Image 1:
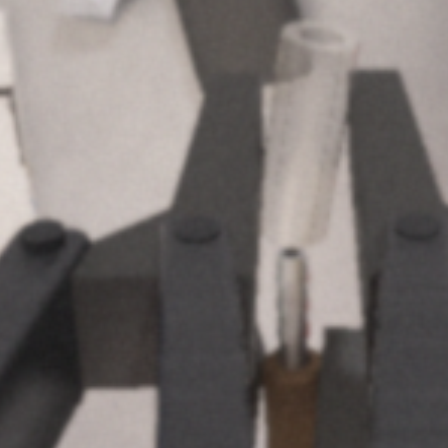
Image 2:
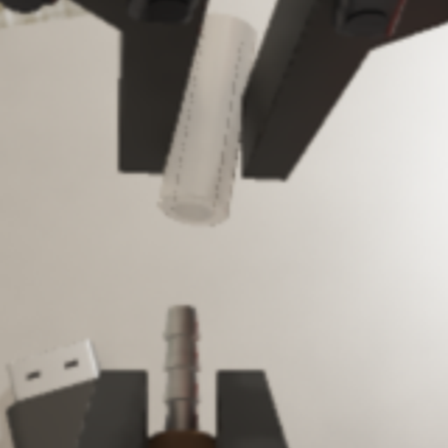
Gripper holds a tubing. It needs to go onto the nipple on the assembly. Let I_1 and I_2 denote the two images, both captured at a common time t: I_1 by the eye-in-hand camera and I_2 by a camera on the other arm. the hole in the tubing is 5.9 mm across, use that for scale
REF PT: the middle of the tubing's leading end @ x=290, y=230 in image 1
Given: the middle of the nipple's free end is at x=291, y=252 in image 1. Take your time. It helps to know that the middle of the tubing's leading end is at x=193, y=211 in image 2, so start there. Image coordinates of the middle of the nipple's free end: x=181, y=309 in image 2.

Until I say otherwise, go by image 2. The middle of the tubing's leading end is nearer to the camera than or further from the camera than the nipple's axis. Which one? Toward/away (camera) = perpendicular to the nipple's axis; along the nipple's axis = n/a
Nearer

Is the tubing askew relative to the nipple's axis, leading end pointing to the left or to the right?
Left

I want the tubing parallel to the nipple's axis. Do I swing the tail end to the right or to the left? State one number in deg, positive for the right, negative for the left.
-9

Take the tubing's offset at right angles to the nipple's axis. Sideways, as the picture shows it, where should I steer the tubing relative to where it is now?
Further left

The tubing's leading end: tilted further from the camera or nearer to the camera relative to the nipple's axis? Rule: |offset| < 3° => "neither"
neither
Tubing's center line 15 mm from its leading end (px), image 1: x=306, y=130
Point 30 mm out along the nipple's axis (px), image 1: x=287, y=63
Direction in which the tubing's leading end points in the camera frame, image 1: [-0.14, 0.90, 0.42]
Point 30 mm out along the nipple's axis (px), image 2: x=181, y=122
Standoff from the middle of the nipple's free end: 10.6 mm
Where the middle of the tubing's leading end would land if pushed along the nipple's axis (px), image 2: x=193, y=283
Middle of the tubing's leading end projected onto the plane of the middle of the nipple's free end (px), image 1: x=291, y=296
